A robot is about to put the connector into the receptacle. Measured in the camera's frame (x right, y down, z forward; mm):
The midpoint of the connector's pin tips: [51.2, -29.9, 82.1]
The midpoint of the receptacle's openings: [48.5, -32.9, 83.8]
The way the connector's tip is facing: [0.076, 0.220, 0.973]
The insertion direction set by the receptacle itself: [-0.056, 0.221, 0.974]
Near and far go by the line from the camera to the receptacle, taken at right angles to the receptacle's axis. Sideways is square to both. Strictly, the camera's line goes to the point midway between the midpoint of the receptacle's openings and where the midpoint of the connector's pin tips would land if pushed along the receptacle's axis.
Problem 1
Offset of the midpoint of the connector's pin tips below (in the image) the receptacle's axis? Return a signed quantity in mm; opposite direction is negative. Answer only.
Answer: 4
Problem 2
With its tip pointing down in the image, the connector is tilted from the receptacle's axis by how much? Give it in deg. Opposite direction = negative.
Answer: 5
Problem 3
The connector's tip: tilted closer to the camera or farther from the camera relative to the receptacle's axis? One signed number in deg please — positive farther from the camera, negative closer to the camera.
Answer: 6
